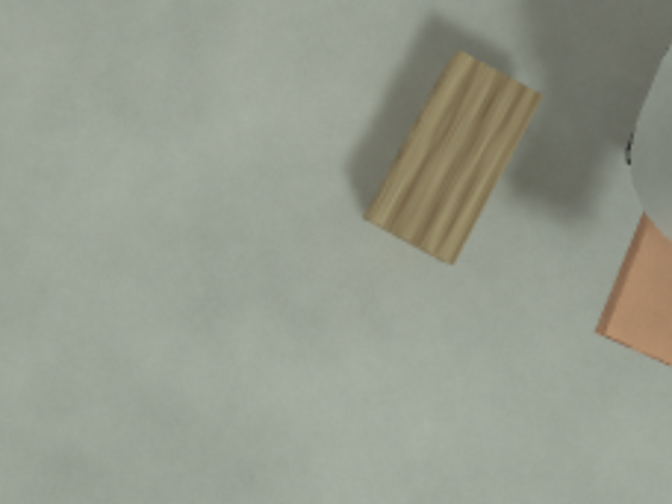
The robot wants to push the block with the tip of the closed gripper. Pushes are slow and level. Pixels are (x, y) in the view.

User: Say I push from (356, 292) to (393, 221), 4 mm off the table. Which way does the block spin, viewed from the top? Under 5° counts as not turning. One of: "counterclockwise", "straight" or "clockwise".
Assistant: straight
